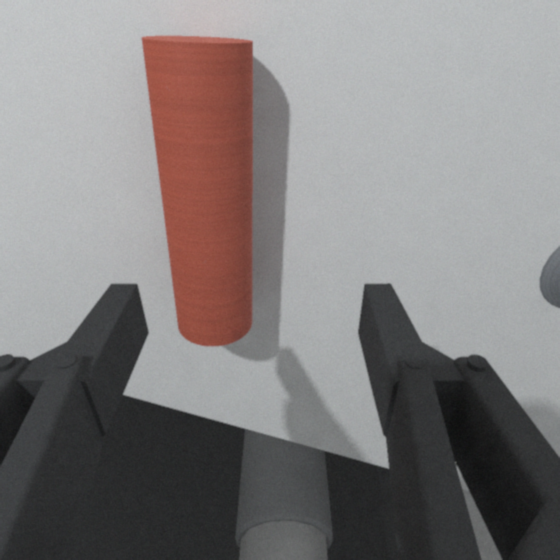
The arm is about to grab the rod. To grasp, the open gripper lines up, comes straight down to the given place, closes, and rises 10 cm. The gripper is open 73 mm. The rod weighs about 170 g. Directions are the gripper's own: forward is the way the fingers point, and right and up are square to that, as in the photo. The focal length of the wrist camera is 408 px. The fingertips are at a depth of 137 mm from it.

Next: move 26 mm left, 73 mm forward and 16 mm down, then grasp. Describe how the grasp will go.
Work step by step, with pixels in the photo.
Open fingertips: (140, 249) and (283, 248)
Their height above the table: 20 mm
Way in: clear.
The fingers overlap it by 22 mm from their tips.
Width at the pads: 42 mm
Once gripped, the pads press on it head-on.
Weight: about 170 g
Center of mass: (208, 207), 23 mm horizontally from the middle of where it's gripped
The pads can hold that.
Answer: It's held firmly, and lifts cleanly.

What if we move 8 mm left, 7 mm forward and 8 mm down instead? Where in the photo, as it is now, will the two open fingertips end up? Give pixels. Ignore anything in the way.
(131, 315) and (333, 315)

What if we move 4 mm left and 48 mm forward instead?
(165, 242) and (333, 242)

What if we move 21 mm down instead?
(154, 355) and (354, 355)

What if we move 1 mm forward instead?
(144, 307) and (360, 307)

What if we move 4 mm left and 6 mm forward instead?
(137, 298) and (346, 298)

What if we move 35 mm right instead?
(247, 309) and (465, 309)

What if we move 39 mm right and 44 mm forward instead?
(264, 247) and (435, 247)
